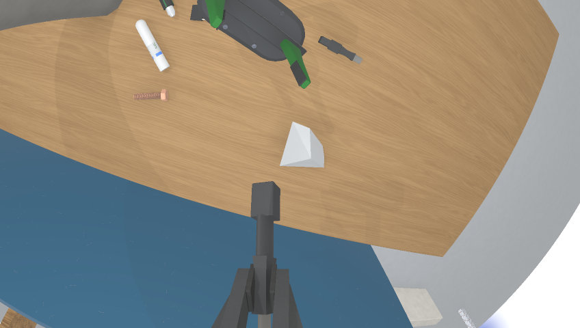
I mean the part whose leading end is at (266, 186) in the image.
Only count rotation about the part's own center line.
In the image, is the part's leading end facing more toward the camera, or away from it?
away

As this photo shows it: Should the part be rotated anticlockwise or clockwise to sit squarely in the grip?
clockwise

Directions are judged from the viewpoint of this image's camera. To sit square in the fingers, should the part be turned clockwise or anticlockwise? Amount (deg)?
clockwise, 16°
